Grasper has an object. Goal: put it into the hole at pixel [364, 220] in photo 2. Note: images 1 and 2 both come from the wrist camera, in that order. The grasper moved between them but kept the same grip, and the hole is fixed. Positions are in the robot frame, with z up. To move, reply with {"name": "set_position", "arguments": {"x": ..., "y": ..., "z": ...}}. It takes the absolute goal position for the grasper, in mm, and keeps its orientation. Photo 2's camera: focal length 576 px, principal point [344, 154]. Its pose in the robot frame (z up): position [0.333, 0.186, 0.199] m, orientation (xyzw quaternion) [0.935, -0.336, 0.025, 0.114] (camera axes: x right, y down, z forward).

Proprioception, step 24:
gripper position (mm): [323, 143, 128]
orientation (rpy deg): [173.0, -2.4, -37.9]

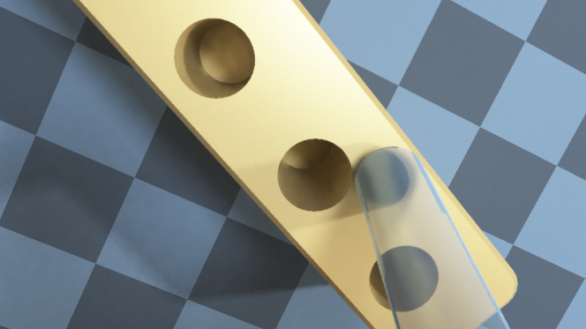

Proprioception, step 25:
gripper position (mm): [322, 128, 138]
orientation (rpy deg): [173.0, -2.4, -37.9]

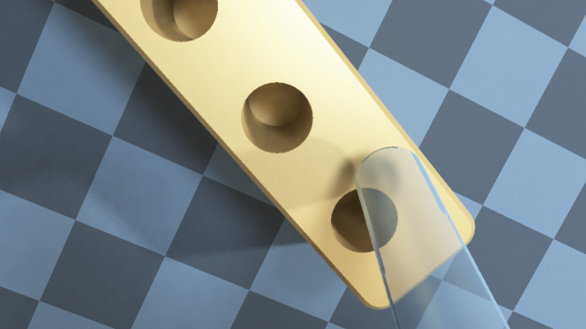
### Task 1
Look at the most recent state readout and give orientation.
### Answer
[173.0, -2.4, -37.9]
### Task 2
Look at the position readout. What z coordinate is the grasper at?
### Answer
138 mm
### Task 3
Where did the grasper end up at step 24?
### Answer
[323, 143, 128]
